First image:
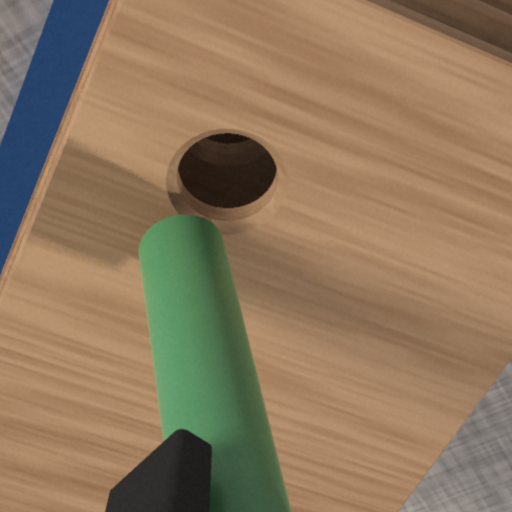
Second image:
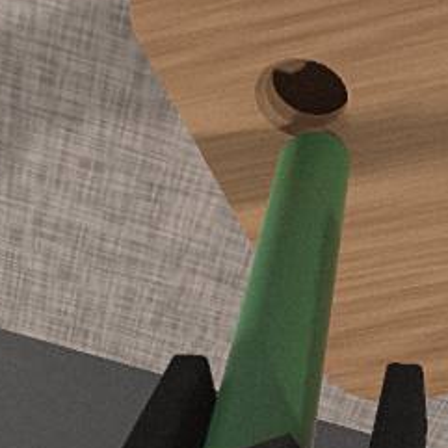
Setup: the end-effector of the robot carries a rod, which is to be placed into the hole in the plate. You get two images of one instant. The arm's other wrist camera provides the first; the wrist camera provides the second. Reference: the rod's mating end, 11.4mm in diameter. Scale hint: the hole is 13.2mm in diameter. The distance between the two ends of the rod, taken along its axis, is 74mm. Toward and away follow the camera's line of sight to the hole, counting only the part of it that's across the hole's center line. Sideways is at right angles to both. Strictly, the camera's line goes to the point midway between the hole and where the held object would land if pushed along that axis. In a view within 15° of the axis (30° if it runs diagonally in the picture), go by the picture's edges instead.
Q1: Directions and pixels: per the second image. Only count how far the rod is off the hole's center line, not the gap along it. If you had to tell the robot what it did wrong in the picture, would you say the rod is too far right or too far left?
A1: I'd say it's too far right.
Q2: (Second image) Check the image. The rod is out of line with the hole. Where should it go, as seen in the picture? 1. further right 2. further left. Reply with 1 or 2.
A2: 2
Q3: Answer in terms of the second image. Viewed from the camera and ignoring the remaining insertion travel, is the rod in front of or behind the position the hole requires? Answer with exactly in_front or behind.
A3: behind
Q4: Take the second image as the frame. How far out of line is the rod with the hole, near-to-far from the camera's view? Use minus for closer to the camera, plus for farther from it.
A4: +9.5 mm
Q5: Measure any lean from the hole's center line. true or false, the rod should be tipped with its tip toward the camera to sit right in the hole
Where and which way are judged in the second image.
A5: true
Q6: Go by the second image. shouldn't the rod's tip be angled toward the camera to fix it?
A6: yes
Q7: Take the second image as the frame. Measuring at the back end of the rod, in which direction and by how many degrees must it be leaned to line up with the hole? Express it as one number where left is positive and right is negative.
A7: +7°
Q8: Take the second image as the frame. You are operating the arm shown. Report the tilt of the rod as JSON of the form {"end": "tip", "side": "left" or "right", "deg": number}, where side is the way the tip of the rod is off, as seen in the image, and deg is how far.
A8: {"end": "tip", "side": "left", "deg": 7}
